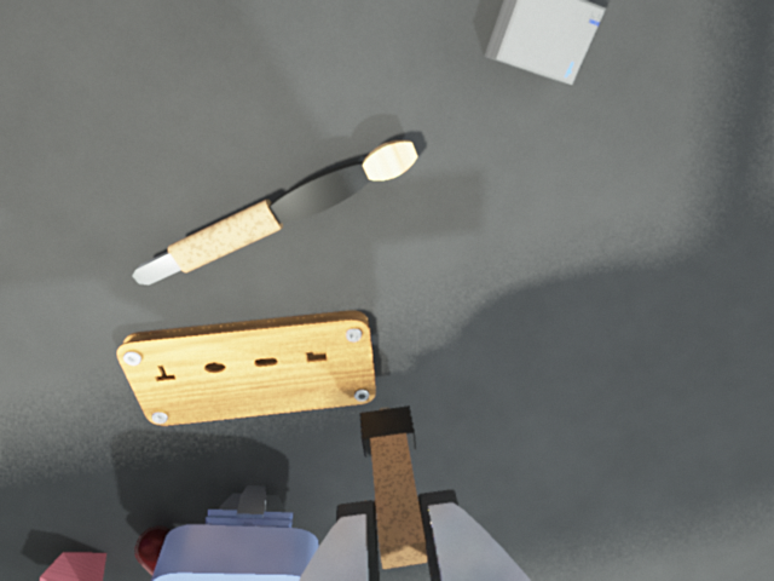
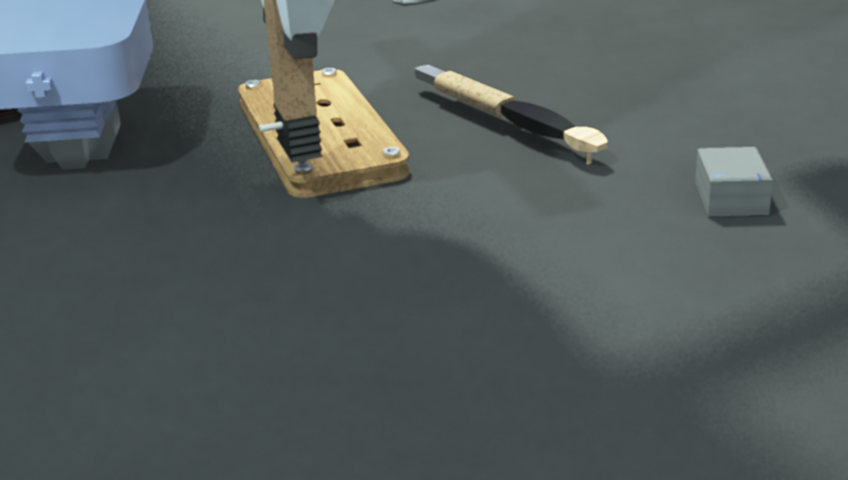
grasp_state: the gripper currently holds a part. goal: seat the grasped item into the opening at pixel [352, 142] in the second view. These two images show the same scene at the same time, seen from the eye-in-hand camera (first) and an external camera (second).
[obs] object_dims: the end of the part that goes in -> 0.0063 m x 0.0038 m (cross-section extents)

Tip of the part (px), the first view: (384, 408)
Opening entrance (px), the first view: (316, 356)
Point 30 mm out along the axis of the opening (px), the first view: (311, 419)
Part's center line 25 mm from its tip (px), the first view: (391, 464)
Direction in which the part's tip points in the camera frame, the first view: [-0.10, -0.50, 0.86]
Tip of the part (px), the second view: (300, 162)
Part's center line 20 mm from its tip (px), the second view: (294, 101)
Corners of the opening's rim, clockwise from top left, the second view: (342, 139), (356, 137), (362, 145), (348, 148)
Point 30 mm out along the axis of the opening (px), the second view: (345, 54)
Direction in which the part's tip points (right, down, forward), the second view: [0.03, 0.87, 0.50]
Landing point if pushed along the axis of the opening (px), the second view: (302, 183)
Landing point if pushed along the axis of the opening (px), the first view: (383, 395)

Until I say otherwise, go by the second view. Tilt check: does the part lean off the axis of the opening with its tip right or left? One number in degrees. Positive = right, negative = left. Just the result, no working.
-0.3

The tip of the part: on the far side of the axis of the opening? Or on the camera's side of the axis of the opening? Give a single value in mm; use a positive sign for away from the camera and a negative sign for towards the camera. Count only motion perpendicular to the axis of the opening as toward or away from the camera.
-26.9

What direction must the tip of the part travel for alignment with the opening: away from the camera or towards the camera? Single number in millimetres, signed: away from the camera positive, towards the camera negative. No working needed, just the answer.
26.9

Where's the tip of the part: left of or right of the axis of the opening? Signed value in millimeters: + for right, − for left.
-16.7

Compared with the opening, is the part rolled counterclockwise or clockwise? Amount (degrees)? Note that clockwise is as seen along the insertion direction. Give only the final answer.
1.3° counterclockwise
